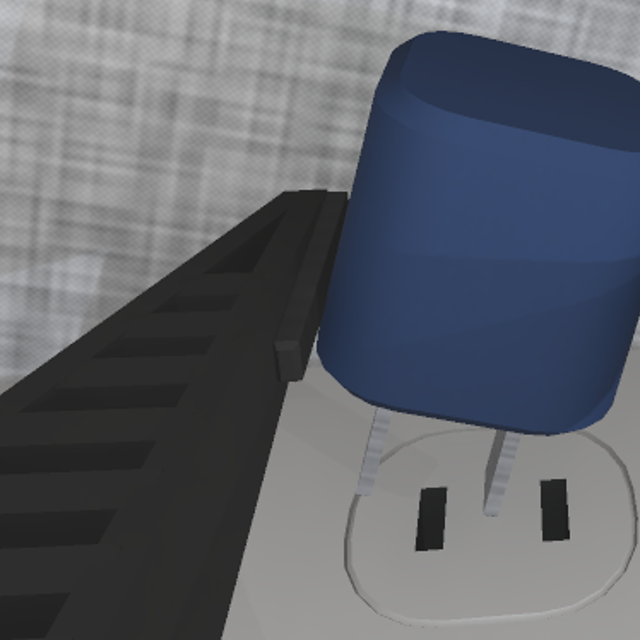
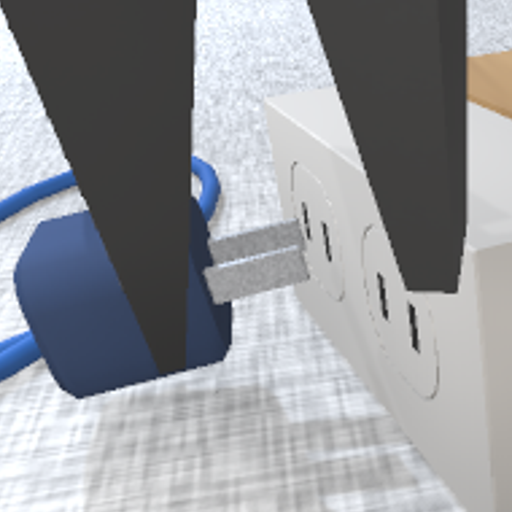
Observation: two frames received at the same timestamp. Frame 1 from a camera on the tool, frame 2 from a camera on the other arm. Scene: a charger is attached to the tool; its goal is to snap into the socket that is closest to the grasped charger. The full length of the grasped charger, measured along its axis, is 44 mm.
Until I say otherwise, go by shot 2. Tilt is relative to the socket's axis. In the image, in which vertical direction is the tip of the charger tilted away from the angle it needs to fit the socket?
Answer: Up
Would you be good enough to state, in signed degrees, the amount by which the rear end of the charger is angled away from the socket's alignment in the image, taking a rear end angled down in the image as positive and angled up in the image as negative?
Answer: +2°
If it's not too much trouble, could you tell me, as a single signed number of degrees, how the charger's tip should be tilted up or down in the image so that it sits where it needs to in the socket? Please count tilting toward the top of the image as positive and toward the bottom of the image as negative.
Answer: -2°
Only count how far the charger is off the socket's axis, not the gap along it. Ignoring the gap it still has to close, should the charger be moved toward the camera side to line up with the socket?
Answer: No
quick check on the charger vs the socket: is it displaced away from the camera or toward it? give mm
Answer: toward the camera, 6.0 mm
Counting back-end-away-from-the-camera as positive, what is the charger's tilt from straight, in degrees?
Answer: 17 degrees
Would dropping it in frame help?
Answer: No
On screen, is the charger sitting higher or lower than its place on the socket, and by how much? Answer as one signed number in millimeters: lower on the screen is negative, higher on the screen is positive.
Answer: -2.3 mm
